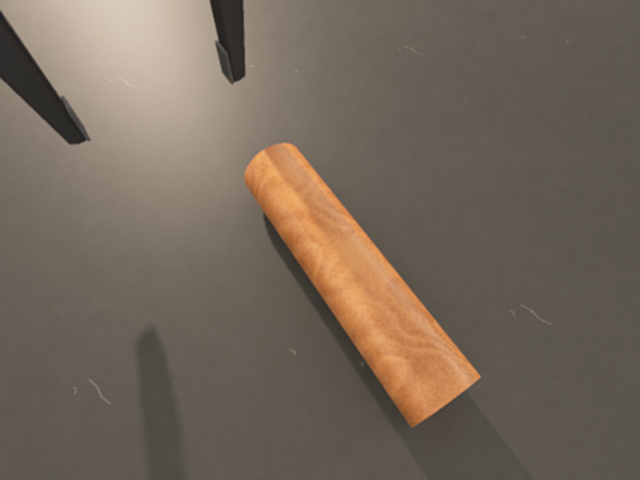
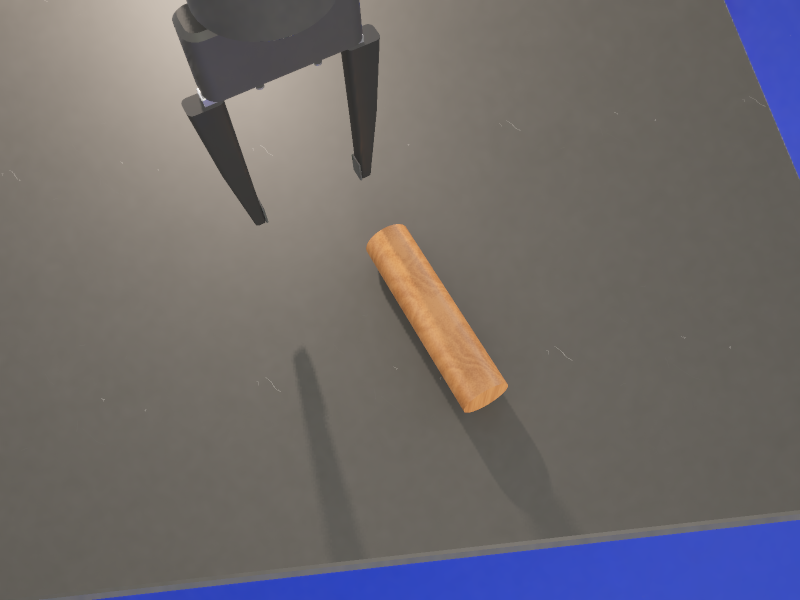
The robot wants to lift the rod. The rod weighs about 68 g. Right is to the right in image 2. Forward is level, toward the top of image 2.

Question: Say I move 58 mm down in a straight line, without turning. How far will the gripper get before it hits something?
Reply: About 45 mm
